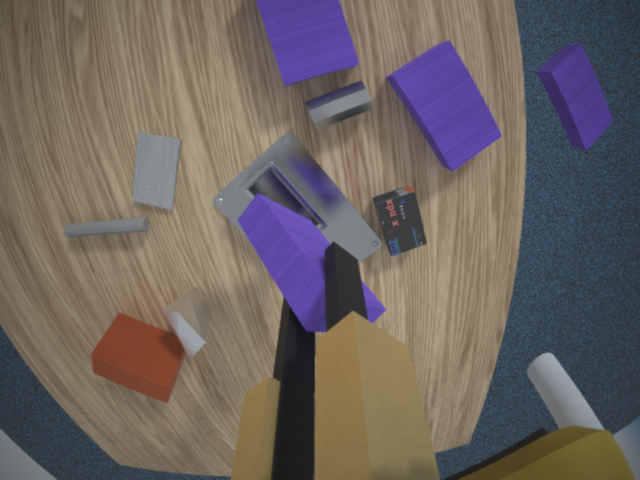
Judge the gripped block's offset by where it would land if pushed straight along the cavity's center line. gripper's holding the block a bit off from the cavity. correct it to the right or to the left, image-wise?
to the right
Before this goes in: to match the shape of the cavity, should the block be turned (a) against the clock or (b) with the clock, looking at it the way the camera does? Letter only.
b
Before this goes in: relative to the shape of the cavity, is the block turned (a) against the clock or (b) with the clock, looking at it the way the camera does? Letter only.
a
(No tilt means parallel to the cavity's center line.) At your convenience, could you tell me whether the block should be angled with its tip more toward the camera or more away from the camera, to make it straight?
Away
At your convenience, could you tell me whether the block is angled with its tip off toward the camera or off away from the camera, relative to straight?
Toward
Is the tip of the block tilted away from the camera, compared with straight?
No
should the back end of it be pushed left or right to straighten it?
left
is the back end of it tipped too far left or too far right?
right
